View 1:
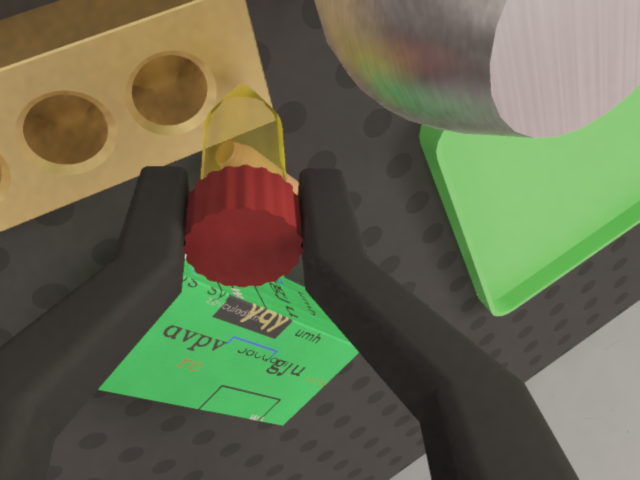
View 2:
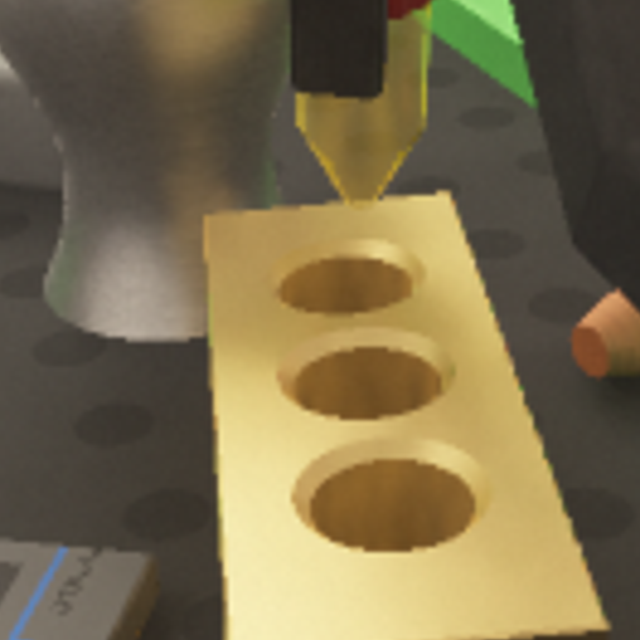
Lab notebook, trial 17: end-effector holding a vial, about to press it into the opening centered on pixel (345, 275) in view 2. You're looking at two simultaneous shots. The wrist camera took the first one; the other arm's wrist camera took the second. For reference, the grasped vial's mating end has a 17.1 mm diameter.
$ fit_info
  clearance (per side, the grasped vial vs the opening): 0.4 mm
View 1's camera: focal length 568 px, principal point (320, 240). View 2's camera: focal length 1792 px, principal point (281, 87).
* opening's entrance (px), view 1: (172, 95)
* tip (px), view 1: (243, 91)
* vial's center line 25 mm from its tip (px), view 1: (243, 157)
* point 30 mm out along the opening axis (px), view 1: (210, 162)
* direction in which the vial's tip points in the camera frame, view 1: [-0.09, -0.73, 0.68]
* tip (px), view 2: (359, 198)
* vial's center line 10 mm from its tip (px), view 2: (360, 145)
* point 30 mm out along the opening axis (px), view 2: (332, 61)
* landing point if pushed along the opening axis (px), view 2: (361, 221)
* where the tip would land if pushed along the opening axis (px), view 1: (238, 85)
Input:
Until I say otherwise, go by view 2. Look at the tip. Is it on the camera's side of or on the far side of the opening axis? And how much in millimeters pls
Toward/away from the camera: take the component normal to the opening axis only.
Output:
16.0 mm to the far side
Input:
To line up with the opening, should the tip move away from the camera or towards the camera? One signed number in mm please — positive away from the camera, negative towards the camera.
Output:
-16.0
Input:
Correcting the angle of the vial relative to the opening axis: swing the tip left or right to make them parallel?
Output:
right
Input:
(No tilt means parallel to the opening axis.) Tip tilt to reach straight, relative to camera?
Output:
20° toward the camera.
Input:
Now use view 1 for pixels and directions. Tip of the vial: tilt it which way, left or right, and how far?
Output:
20° to the left
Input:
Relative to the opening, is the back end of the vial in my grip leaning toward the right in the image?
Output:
No
